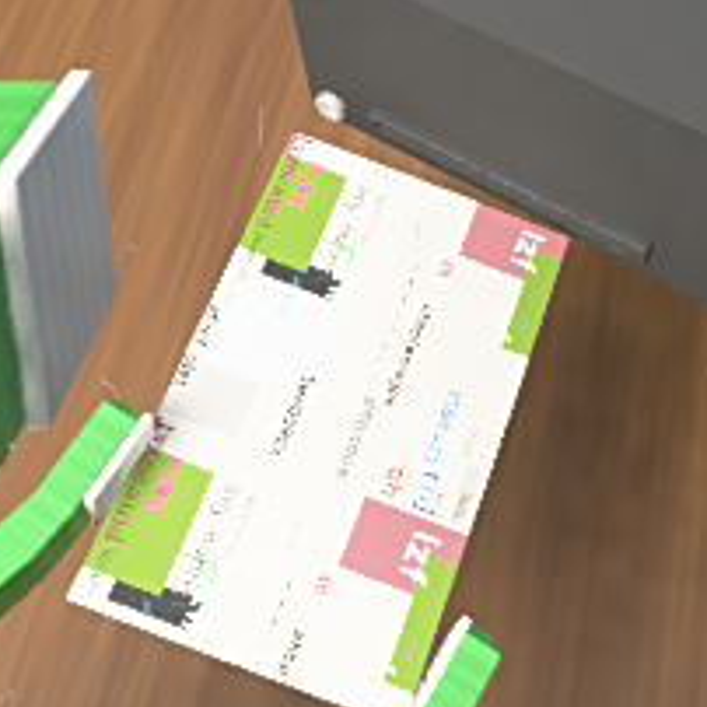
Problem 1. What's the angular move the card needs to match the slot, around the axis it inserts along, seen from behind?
12 degrees counterclockwise
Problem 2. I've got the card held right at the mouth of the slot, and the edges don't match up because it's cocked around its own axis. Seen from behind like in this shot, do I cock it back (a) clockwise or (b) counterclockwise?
b
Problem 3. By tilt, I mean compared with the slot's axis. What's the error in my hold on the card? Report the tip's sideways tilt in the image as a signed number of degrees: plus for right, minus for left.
-12°
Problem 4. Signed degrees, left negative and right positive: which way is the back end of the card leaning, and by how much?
+12°
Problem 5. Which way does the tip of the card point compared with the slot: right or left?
Left
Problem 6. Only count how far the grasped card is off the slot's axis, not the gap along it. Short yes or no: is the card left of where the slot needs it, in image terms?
Yes
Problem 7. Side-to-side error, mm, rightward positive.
-11.1 mm
